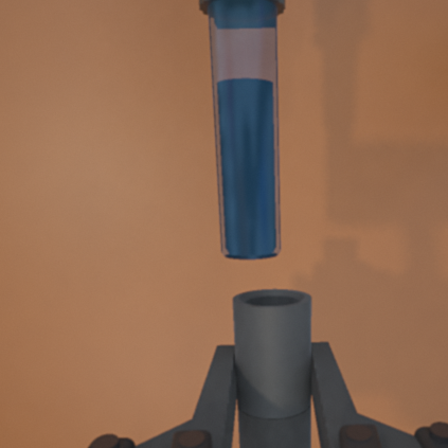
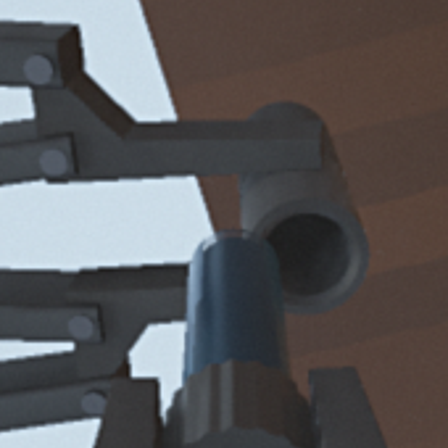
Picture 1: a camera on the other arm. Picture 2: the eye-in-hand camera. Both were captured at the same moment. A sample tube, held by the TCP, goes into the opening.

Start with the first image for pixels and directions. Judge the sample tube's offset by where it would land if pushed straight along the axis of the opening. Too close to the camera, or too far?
Too close.

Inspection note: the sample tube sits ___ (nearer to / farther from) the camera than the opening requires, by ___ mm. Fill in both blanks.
Nearer to, 11 mm

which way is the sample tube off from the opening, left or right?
left

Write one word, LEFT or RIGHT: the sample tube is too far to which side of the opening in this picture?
LEFT

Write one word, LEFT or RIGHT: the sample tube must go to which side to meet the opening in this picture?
RIGHT
